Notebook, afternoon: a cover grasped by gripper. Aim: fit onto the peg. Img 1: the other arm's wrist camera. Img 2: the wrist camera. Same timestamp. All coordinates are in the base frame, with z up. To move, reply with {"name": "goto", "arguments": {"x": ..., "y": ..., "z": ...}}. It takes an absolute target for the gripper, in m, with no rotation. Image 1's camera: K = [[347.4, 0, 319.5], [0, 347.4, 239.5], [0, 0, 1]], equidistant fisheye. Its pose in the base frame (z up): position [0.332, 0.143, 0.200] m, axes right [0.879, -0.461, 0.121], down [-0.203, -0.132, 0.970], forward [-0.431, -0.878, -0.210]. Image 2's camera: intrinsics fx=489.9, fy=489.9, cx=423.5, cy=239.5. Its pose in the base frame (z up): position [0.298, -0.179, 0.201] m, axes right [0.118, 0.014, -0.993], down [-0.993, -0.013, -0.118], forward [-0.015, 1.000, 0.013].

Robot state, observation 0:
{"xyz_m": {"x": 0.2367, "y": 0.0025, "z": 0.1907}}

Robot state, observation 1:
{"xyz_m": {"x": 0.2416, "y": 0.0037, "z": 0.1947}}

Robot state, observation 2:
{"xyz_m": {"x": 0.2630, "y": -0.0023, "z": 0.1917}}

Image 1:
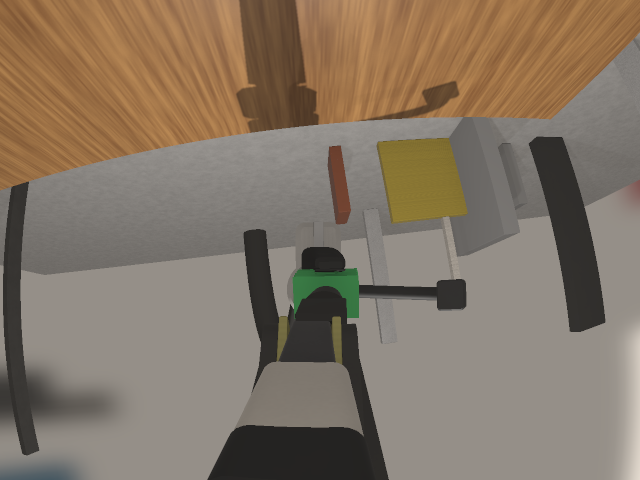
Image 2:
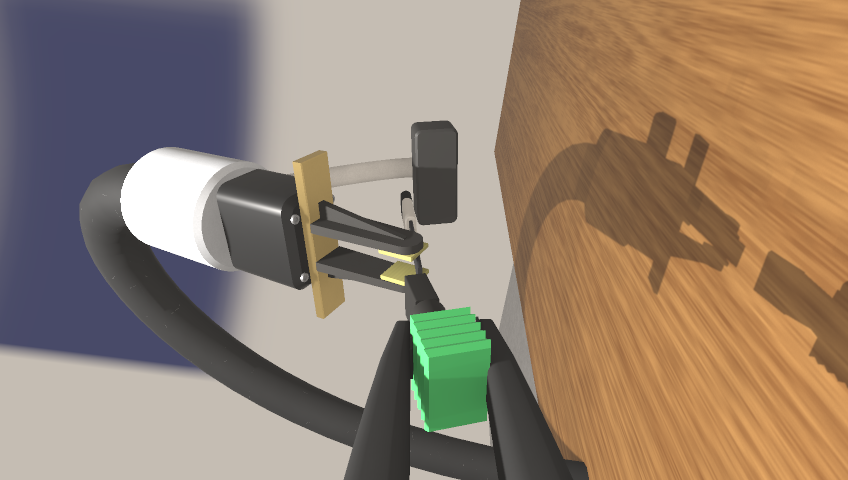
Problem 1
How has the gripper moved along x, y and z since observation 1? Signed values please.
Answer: {"x": 0.0214, "y": -0.0060, "z": -0.0030}

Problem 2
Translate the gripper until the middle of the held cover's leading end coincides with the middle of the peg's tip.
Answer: {"name": "goto", "arguments": {"x": 0.2683, "y": 0.0145, "z": 0.1905}}
